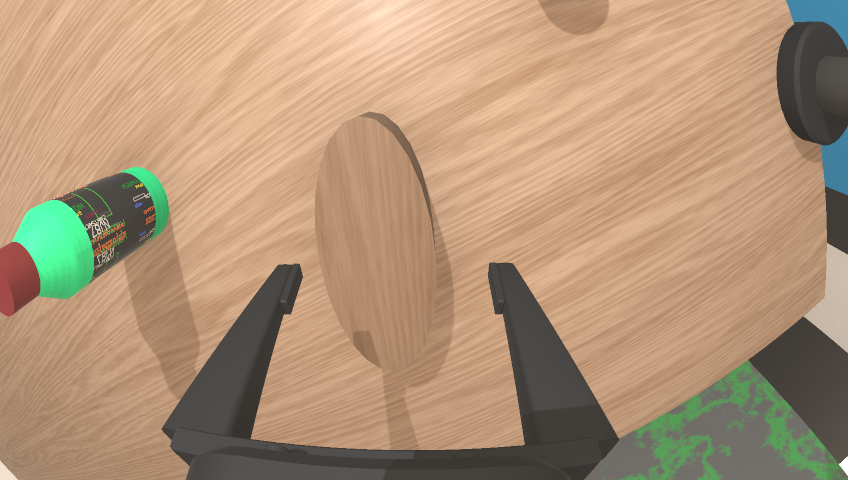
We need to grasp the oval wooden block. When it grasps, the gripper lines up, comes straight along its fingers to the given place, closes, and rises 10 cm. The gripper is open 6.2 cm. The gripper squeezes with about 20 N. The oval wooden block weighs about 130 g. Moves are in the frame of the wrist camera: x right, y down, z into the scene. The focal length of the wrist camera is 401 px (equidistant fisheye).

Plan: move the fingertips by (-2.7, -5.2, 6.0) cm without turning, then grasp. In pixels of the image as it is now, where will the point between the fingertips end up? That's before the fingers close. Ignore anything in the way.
(347, 153)

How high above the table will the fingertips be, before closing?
1.5 cm

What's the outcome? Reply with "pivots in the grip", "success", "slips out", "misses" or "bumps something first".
bumps something first

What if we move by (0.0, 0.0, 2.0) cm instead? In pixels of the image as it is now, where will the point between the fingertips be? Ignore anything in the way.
(397, 265)

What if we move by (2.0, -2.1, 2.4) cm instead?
(450, 209)
